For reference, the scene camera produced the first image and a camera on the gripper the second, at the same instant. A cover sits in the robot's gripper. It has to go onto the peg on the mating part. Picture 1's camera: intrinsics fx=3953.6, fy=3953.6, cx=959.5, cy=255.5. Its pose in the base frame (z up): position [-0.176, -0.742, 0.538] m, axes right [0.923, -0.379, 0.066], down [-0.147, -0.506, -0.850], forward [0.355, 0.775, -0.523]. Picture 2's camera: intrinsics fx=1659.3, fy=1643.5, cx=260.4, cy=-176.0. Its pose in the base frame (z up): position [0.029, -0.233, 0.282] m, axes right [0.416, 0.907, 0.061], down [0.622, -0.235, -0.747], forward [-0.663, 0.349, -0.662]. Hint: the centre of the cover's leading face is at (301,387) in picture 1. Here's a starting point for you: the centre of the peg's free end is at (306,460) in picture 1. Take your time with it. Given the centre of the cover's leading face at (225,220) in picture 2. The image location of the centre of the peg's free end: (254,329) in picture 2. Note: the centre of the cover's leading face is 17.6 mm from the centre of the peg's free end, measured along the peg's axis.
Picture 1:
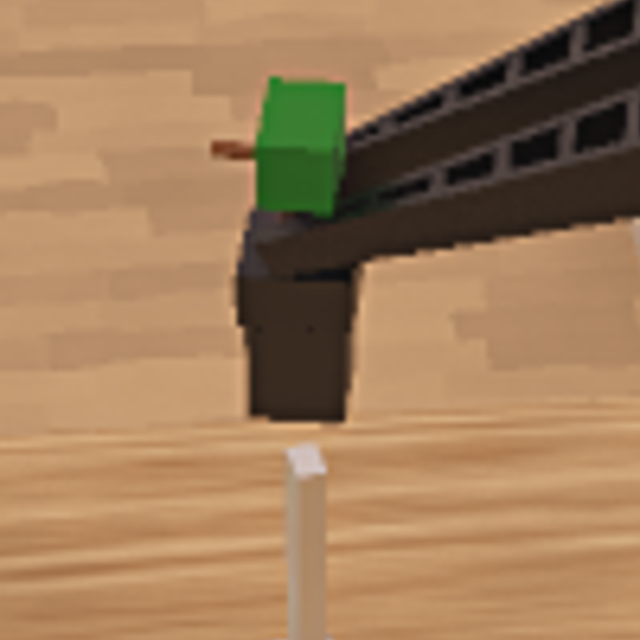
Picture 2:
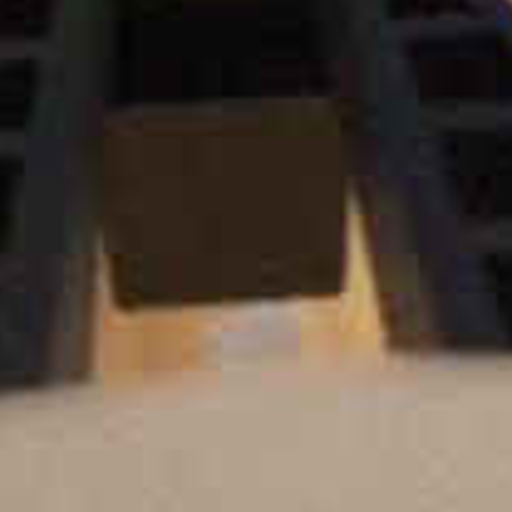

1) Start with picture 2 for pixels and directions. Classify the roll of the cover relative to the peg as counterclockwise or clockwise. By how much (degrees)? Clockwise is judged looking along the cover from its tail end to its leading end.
21° clockwise

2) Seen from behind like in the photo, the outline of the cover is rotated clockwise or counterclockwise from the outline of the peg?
clockwise

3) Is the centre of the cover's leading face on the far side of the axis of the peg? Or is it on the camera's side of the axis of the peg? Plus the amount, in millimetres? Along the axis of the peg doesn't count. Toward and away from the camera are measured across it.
0.5 mm to the far side
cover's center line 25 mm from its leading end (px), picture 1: (301,268)
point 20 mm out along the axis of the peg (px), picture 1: (306,368)
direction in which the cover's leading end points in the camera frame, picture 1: [-0.10, 0.81, 0.58]
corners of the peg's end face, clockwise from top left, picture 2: (203,323), (282,290), (306,335), (225,370)
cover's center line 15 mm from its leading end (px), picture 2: (220,115)
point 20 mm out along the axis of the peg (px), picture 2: (251,208)
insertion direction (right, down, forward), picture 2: [0.01, 0.73, 0.69]
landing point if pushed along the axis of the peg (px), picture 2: (229,325)
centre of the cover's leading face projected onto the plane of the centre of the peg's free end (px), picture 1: (301,468)

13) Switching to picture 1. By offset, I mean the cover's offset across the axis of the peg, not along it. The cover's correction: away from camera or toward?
Away from the camera.

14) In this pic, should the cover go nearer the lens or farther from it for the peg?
Farther
